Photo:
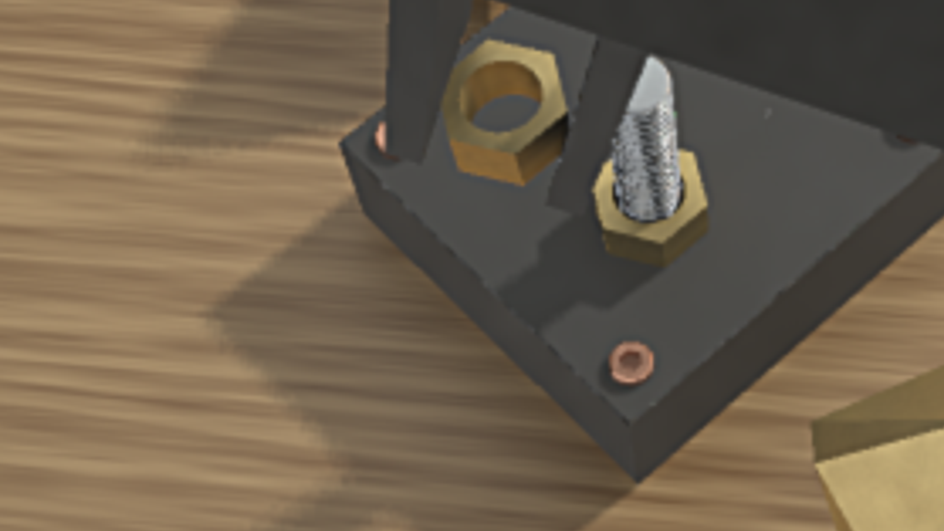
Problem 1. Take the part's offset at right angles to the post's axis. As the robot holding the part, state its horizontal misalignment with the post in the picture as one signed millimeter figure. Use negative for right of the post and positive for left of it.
+14.4 mm
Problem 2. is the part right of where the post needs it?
no
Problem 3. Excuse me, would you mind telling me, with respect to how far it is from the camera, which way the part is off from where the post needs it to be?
Too near the camera
